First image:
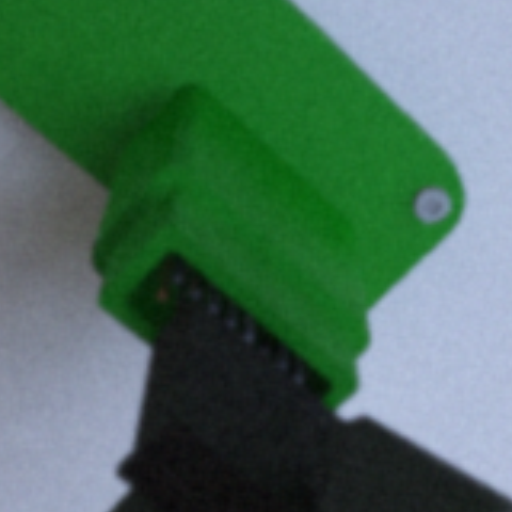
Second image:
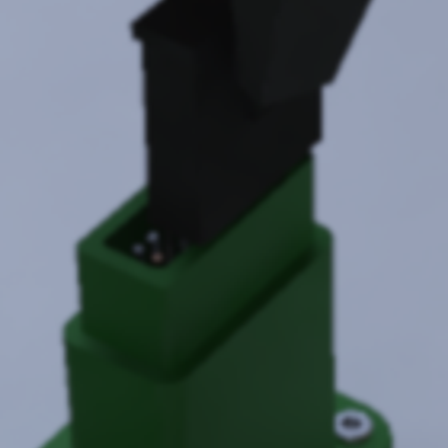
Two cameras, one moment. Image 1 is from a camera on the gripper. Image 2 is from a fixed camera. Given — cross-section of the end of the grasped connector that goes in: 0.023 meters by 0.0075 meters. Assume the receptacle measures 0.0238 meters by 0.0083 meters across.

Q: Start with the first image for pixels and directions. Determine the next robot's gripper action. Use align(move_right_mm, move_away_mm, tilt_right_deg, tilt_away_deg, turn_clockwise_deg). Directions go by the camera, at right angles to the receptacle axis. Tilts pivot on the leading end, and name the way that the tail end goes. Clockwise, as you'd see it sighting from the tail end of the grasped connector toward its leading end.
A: align(-2.5, -4.5, 0, -1, 0)
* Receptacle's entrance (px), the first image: [231, 345]
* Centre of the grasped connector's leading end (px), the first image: [252, 384]
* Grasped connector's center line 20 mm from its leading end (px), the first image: [249, 484]
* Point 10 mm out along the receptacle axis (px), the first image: [229, 389]
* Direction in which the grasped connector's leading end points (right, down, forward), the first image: [0.01, -0.54, 0.84]
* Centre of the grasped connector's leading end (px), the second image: [237, 181]
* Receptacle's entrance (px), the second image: [196, 199]
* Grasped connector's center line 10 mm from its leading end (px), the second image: [235, 107]
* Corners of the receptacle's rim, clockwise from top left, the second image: [98, 243], [230, 130], [292, 156], [160, 272]
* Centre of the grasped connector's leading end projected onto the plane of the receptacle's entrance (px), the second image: [237, 182]
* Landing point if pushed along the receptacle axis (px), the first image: [252, 383]
